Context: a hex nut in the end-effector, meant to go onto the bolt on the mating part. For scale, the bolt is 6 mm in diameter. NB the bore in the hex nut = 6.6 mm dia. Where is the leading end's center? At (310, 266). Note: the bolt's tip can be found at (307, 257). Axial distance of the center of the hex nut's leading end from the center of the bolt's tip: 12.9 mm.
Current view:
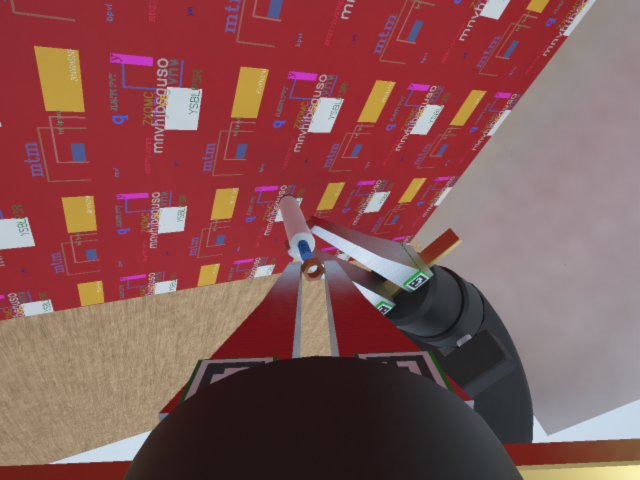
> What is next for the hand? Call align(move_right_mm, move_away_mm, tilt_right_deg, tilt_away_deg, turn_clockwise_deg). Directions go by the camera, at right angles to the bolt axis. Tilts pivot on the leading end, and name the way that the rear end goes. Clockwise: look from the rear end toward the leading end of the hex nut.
align(0.0, 0.0, -8, -8, 0)
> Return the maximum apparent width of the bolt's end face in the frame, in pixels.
11 px
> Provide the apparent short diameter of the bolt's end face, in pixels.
10 px
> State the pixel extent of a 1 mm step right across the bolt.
2.0
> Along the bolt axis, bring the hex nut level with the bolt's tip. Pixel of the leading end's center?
(307, 257)
